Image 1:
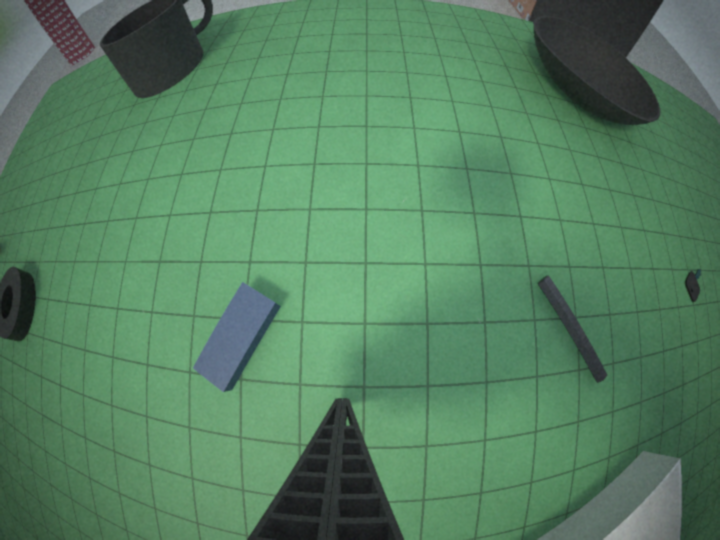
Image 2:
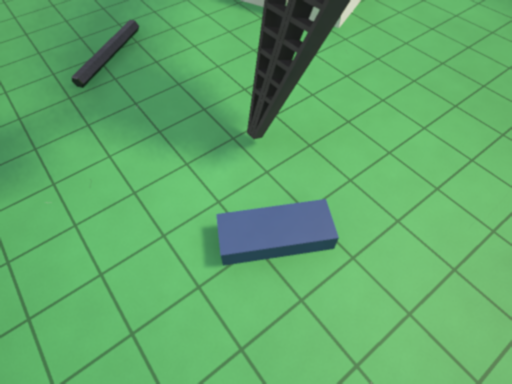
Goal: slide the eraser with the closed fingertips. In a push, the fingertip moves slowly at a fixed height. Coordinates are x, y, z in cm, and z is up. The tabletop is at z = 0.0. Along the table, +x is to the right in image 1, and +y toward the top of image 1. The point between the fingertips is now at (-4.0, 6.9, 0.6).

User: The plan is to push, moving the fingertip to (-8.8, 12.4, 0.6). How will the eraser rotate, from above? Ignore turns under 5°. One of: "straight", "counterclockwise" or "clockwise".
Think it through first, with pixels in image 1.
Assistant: The push goes from (342, 404) to (254, 296).
In image 1, it goes mostly up.
The center of mass is at (236, 337).
The push's line passes right of the center of mass.
Pushing up, right of the center of mass, turns it counterclockwise.
Answer: counterclockwise
